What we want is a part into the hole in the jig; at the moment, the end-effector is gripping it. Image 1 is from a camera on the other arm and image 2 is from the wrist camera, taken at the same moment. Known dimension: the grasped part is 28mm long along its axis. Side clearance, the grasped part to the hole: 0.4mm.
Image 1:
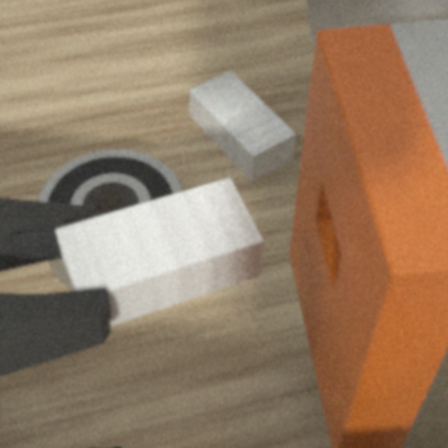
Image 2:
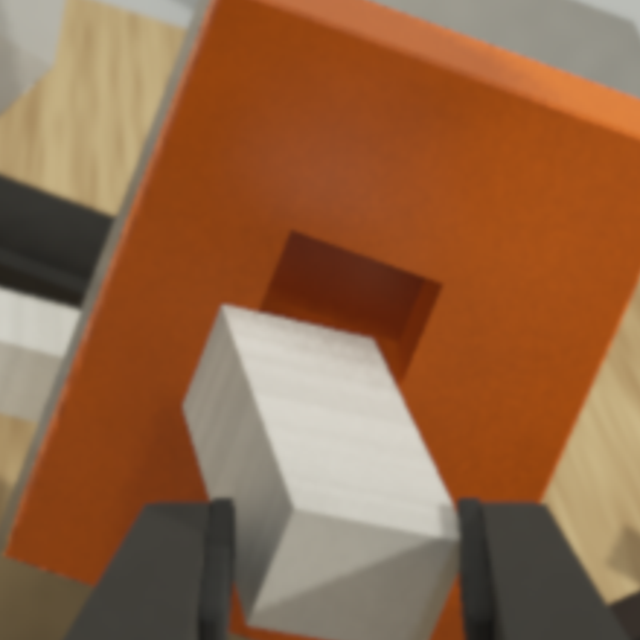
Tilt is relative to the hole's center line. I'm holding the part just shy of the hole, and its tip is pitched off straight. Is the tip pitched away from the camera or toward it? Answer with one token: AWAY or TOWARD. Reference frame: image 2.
TOWARD
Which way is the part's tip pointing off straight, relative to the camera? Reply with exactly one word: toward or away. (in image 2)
toward
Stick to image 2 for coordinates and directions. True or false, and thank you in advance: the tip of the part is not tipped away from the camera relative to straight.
True
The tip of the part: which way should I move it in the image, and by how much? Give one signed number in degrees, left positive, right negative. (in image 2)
-13°
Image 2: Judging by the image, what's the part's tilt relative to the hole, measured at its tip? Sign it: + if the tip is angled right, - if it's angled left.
-13°
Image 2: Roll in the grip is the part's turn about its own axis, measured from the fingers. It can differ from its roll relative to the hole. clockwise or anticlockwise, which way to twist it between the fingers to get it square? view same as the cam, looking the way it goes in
anticlockwise
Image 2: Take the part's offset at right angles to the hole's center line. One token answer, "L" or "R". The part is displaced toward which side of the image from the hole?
L
